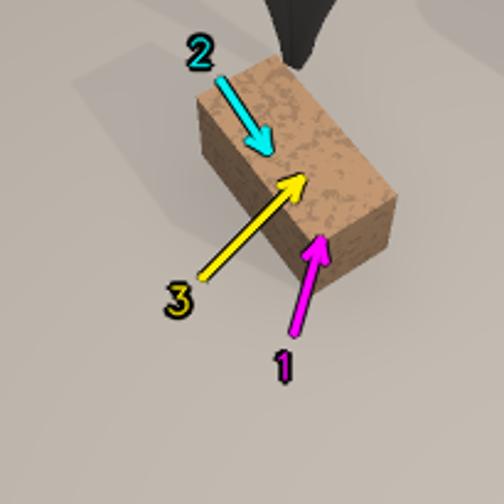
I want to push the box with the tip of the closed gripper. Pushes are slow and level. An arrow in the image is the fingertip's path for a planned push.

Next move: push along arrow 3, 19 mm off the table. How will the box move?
It slides, and turns counterclockwise by about 25° (seen from above).
